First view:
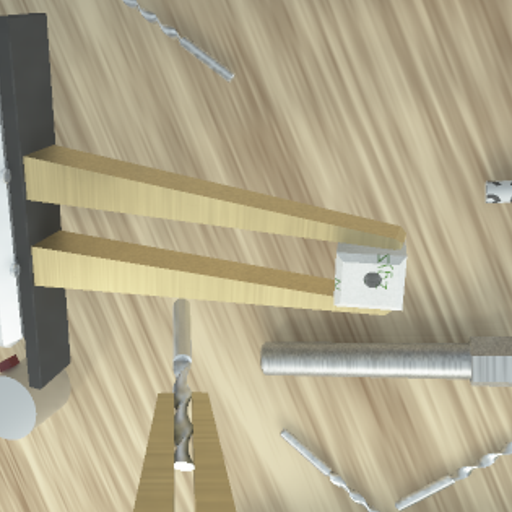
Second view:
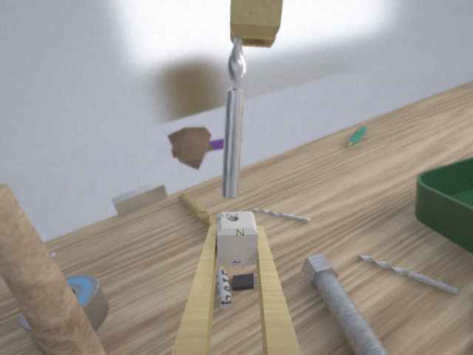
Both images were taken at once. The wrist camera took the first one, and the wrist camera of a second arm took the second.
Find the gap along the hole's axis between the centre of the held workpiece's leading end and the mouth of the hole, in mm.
29.2 mm
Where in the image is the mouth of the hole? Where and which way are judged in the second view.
[232, 218]
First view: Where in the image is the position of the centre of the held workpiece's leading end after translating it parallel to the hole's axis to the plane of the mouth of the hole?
[207, 262]
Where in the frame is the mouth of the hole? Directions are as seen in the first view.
[372, 279]
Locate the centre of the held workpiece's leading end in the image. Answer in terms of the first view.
[181, 304]
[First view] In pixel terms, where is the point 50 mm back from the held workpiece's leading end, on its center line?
[183, 438]
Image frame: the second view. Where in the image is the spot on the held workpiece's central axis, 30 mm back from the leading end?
[236, 72]
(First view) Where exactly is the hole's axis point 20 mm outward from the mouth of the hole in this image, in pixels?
[371, 311]
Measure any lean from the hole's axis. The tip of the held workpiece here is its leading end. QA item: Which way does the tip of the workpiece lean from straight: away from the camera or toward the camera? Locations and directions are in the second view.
The tip leans 15° toward the camera.
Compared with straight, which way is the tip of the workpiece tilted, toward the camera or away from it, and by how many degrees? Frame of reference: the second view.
Toward the camera, 15°
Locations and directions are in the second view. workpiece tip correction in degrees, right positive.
4
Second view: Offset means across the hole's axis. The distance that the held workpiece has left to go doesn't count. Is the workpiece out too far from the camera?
No
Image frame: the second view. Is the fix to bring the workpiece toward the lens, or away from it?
Away from the lens, 45.9 mm.
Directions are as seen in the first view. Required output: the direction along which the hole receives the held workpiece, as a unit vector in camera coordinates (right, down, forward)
[0.28, -0.38, 0.88]
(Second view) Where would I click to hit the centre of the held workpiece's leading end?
[229, 197]
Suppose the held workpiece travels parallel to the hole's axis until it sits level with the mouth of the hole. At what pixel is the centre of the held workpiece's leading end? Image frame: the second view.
[231, 295]
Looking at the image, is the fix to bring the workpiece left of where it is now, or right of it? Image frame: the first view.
The fix is to bring it right.
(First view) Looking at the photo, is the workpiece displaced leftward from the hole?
Yes
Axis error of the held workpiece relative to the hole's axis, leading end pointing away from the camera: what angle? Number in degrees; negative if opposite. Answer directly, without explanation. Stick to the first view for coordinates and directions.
0
